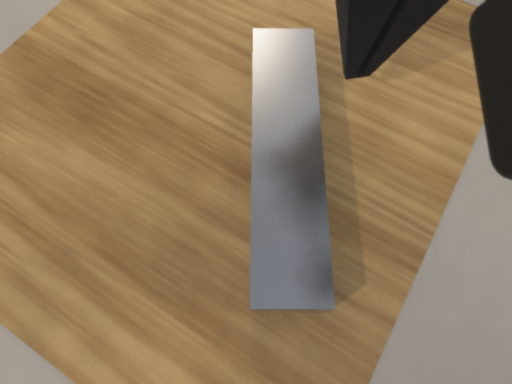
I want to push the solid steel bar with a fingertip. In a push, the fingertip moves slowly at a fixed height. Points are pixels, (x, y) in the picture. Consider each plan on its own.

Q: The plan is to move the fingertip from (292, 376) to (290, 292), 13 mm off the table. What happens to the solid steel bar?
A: It slides along with almost no turn.

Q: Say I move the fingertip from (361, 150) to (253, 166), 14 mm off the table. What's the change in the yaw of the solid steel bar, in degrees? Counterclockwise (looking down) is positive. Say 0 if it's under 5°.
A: -18

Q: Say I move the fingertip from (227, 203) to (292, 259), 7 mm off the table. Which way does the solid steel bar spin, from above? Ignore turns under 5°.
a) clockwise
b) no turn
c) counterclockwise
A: c

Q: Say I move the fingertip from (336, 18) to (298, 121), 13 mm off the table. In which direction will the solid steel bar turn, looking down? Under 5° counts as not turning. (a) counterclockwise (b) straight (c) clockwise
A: a

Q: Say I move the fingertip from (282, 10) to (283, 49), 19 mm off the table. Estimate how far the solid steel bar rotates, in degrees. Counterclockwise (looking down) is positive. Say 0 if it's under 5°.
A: 0

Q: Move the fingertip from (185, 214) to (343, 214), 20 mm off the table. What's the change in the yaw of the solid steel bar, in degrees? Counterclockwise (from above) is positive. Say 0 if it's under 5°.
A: 32

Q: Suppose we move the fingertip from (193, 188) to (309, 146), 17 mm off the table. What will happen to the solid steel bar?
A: It slides, and turns counterclockwise by about 15° (seen from above).

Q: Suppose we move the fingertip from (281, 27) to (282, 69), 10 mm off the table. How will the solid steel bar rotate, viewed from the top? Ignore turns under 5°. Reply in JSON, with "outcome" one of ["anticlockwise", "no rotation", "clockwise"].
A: {"outcome": "no rotation"}
